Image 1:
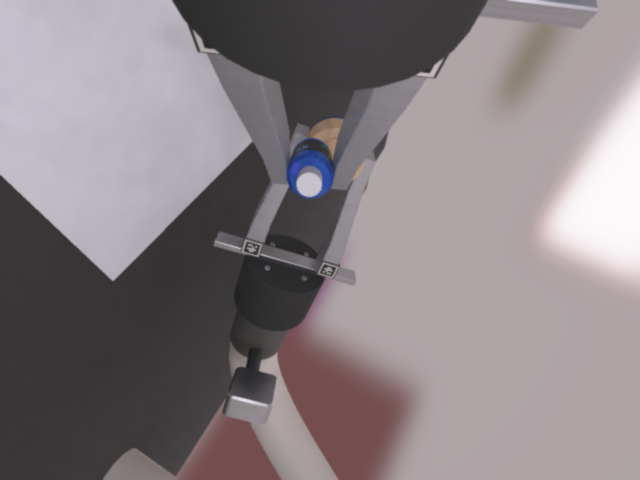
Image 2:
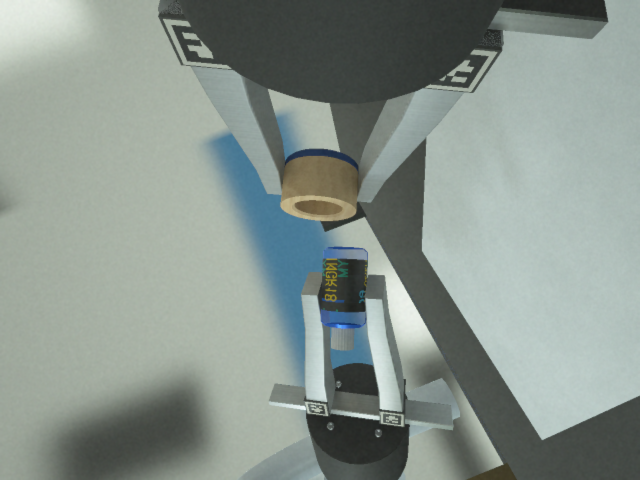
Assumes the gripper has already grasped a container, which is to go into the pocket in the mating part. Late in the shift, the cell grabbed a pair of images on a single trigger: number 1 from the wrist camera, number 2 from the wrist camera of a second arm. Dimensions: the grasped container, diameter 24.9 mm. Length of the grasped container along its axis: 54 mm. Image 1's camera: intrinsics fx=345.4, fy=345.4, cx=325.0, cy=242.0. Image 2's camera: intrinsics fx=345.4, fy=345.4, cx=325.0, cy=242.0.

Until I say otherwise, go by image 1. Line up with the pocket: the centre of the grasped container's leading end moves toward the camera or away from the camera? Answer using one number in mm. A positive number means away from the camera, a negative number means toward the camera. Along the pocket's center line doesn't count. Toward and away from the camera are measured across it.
8.8
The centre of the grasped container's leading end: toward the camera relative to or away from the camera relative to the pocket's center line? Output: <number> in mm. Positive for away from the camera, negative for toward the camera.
-8.8
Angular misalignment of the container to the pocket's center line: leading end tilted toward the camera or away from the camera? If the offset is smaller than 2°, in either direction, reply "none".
Away
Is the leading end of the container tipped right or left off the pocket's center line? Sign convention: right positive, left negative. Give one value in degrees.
-0.4
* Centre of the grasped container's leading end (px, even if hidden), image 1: (312, 157)
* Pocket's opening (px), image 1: (334, 158)
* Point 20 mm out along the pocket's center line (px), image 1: (335, 170)
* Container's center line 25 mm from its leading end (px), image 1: (310, 168)
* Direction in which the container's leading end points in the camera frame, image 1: [-0.01, -0.46, 0.89]
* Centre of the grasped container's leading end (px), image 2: (345, 248)
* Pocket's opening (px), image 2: (318, 209)
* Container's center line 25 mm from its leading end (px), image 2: (344, 293)
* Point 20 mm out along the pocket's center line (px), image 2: (315, 244)
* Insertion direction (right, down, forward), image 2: [0.07, -0.97, 0.23]
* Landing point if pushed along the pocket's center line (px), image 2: (347, 213)
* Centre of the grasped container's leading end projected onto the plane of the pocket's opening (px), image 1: (312, 146)
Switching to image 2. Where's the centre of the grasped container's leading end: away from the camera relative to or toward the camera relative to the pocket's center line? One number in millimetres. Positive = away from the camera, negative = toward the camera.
4.0
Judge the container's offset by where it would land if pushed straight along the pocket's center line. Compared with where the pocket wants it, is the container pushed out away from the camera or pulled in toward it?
Pushed out
